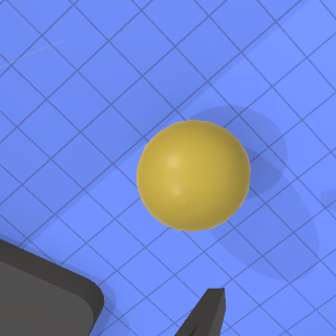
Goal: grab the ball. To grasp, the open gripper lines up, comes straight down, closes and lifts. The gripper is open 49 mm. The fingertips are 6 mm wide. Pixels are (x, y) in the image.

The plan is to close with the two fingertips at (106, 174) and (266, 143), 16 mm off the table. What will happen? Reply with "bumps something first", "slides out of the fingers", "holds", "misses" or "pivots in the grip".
holds
